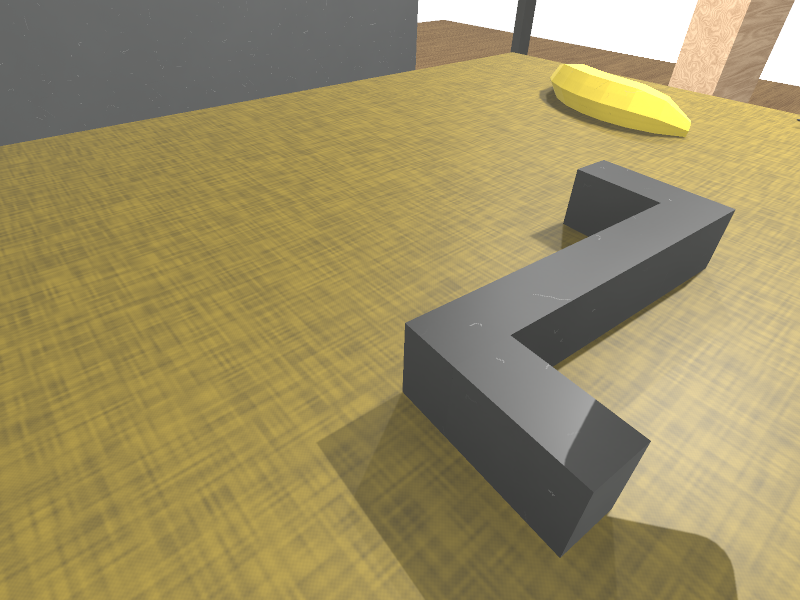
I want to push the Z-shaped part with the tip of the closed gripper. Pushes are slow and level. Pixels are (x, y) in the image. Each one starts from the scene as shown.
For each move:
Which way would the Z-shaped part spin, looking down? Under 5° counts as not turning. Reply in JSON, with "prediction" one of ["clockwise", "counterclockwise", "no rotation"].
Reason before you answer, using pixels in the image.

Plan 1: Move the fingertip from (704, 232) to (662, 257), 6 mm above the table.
Center of mass: (589, 289)
Looking along the push, its line passes 2 mm right of the center of mass.
That leaves almost no lever to turn it.
Answer: {"prediction": "no rotation"}

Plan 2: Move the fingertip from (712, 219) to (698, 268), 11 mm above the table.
Center of mass: (589, 289)
Looking along the push, its line passes 31 mm left of the center of mass.
Pushing on the left turns it clockwise.
Answer: {"prediction": "clockwise"}

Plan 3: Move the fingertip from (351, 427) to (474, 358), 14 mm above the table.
Center of mass: (589, 289)
Looking along the push, its line passes 2 mm right of the center of mass.
That leaves almost no lever to turn it.
Answer: {"prediction": "no rotation"}

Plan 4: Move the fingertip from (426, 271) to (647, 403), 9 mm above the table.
Center of mass: (589, 289)
Looking along the push, its line passes 30 mm right of the center of mass.
Pushing on the right turns it counterclockwise.
Answer: {"prediction": "counterclockwise"}

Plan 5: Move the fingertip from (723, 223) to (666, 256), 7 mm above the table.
Center of mass: (589, 289)
Looking along the push, its line passes 1 mm right of the center of mass.
That leaves almost no lever to turn it.
Answer: {"prediction": "no rotation"}

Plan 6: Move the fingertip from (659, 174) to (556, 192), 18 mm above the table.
Center of mass: (589, 289)
Looking along the push, its line passes 63 mm right of the center of mass.
Pushing on the right turns it counterclockwise.
Answer: {"prediction": "counterclockwise"}

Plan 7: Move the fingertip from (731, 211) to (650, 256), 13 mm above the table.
Center of mass: (589, 289)
Looking along the push, its line passes 1 mm right of the center of mass.
That leaves almost no lever to turn it.
Answer: {"prediction": "no rotation"}

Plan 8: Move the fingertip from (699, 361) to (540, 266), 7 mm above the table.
Center of mass: (589, 289)
Looking along the push, its line passes 7 mm right of the center of mass.
Pushing on the right turns it counterclockwise.
Answer: {"prediction": "counterclockwise"}
